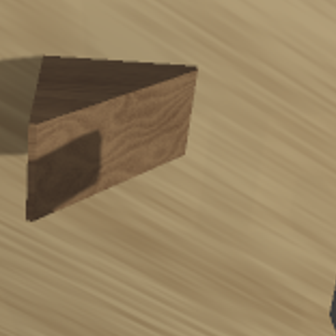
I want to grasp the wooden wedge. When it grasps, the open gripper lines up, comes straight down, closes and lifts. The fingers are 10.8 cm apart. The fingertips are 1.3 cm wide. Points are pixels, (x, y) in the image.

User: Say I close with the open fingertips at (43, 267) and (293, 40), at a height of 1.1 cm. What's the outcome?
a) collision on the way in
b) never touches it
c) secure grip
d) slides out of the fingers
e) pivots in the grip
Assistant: d
